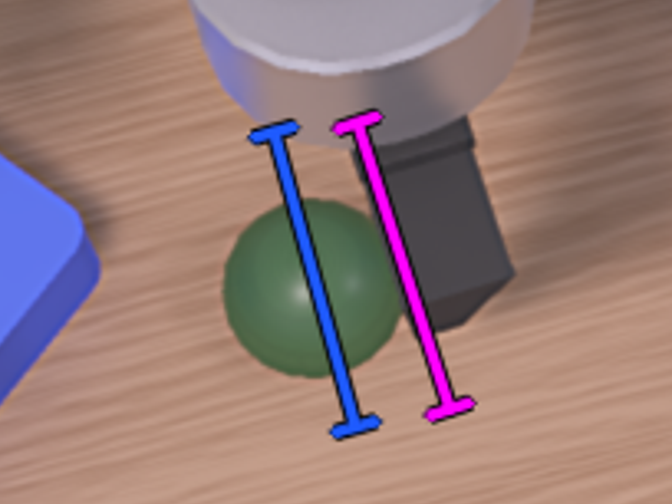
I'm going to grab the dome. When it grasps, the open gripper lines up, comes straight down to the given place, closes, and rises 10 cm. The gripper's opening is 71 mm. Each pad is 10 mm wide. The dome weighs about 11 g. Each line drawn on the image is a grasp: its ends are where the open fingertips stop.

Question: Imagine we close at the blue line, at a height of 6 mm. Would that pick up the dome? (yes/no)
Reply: yes
